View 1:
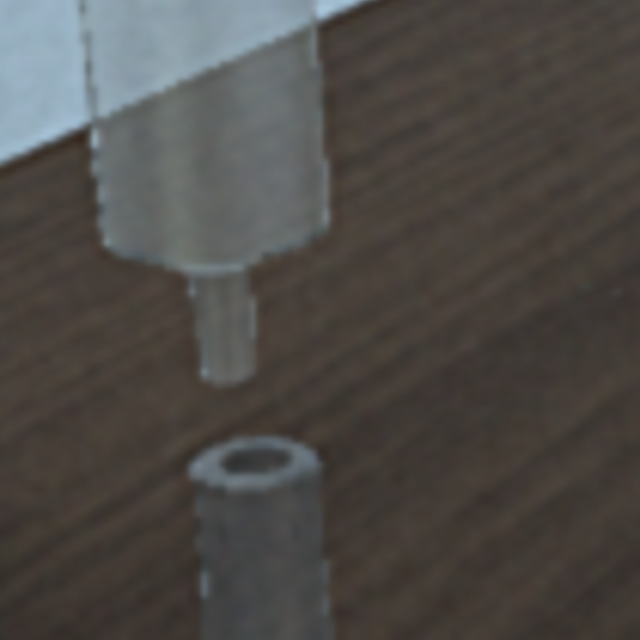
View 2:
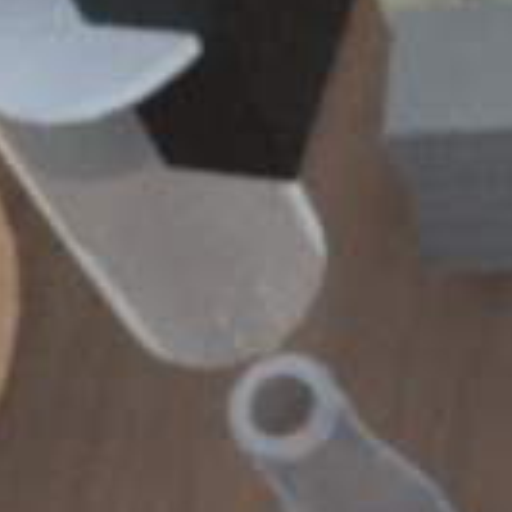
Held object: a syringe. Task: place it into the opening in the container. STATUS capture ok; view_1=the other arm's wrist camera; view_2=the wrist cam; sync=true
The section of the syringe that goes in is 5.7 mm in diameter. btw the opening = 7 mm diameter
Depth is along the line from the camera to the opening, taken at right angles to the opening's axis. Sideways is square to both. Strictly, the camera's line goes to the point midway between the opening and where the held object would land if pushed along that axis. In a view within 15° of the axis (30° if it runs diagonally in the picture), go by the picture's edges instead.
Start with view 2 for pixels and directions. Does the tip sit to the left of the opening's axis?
no
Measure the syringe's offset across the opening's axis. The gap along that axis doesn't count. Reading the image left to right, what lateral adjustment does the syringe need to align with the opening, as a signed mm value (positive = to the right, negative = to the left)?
-2.4 mm
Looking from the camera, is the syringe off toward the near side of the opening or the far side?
Far side
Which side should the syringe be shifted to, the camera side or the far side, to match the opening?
The camera side, 2.3 mm.
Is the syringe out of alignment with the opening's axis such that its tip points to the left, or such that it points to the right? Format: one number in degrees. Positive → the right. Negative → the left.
-0.5
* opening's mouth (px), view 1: (255, 460)
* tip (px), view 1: (227, 375)
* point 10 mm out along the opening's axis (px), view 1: (247, 354)
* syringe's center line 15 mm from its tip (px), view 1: (213, 207)
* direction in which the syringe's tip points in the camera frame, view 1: [0.07, 0.83, 0.55]
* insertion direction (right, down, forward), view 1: [0.06, 0.83, 0.55]
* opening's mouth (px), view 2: (281, 404)
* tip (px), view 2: (262, 334)
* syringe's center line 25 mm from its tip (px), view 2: (178, 198)
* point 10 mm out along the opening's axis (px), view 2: (251, 361)
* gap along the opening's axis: 9.2 mm
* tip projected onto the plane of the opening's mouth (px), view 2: (289, 375)
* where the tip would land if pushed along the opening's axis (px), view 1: (235, 472)
